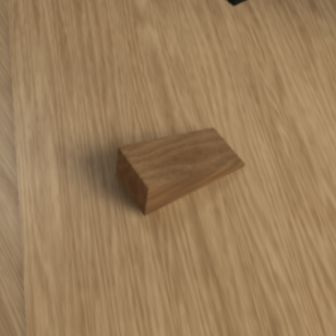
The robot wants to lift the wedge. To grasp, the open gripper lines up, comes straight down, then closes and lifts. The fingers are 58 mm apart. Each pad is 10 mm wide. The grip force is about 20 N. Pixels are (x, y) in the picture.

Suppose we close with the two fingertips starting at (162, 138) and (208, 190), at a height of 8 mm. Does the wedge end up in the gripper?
Yes
